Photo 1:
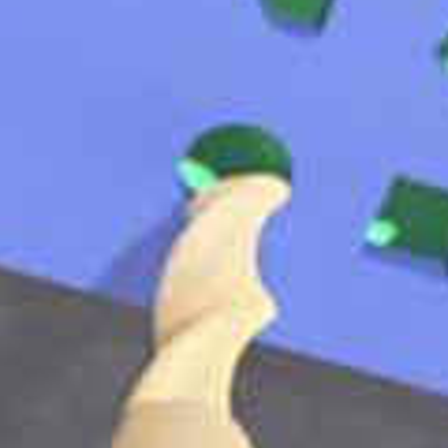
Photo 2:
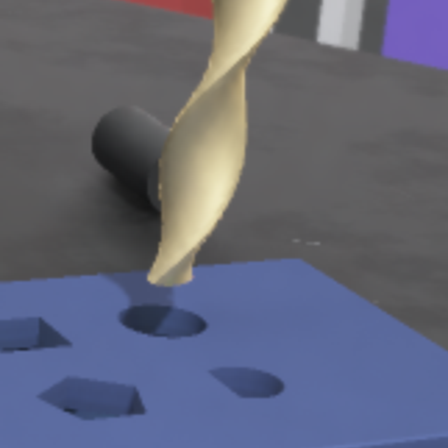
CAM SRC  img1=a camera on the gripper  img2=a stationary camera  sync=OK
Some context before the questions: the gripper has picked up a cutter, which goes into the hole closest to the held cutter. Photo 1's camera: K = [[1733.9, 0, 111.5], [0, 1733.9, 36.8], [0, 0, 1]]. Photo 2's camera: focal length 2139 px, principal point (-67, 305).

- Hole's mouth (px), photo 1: (236, 173)
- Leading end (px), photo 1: (238, 199)
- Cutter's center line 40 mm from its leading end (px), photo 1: (197, 391)
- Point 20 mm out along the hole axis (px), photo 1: (243, 270)
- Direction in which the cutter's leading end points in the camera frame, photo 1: [0.15, -0.31, 0.94]
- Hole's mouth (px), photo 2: (162, 321)
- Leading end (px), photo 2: (169, 276)
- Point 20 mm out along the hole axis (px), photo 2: (177, 182)
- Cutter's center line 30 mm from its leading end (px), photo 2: (227, 67)
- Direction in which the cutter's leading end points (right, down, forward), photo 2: [-0.22, 0.92, 0.34]
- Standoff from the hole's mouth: 6.7 mm
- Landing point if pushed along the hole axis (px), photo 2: (165, 322)
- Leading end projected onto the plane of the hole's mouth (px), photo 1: (236, 169)
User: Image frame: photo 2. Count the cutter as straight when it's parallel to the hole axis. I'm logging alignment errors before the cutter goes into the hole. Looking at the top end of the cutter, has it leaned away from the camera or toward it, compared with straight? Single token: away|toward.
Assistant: away
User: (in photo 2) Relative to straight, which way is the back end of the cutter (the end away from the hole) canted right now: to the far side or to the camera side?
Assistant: Far side
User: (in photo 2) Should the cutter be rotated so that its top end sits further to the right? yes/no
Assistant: no
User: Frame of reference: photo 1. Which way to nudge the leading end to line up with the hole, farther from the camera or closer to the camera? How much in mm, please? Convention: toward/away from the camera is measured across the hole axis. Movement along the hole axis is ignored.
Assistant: Farther, 0.5 mm
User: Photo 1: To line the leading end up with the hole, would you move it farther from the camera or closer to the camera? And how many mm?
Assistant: Farther, 0.5 mm
